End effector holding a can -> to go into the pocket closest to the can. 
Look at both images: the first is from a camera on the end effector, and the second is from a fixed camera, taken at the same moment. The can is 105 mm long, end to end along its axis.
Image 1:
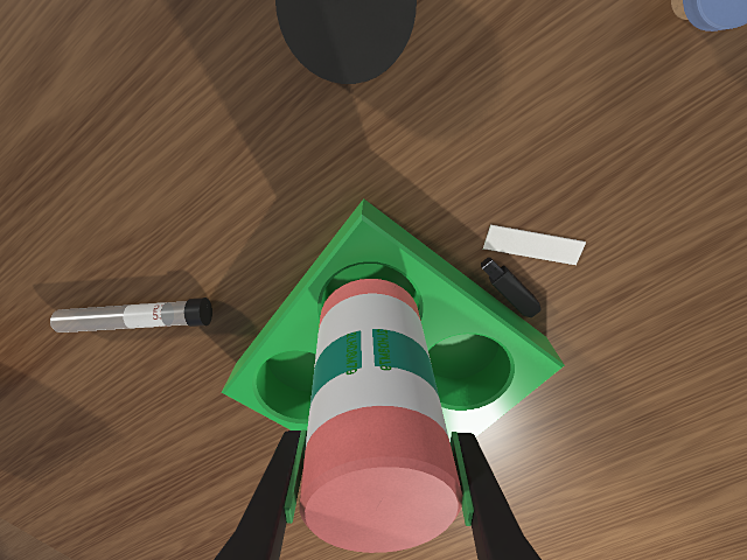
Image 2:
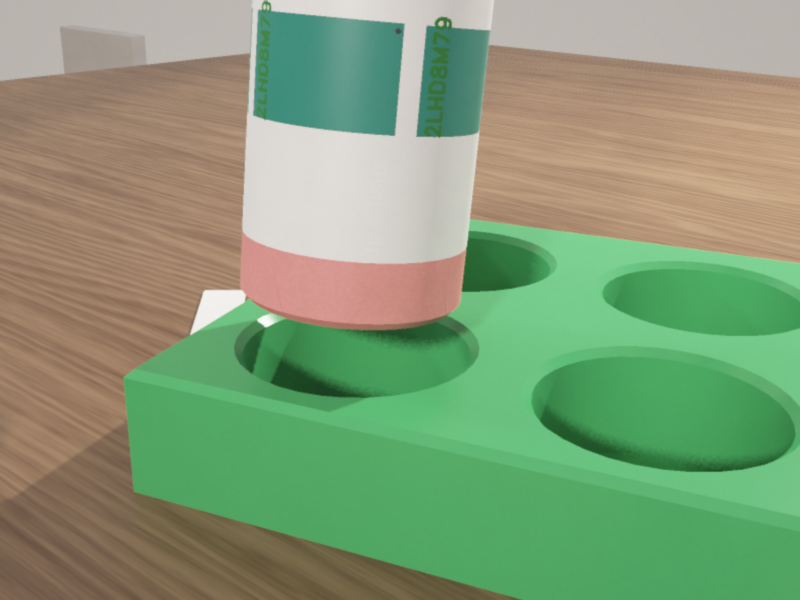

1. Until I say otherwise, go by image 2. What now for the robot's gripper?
Swing the can's rear end 4 deg left and 4 deg towards the camera, pivoting on its leading end. Shift the can 0.18 cm right. Then push it straight in.
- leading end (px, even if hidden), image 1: [369, 318]
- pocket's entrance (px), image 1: [370, 310]
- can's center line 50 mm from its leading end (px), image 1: [373, 386]
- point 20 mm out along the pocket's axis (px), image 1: [369, 329]
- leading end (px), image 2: [350, 297]
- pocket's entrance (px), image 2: [357, 343]
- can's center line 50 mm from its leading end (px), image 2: [366, 89]
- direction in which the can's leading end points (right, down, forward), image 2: [-0.09, 0.95, 0.28]
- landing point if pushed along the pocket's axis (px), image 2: [350, 343]
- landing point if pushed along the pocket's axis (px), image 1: [370, 307]
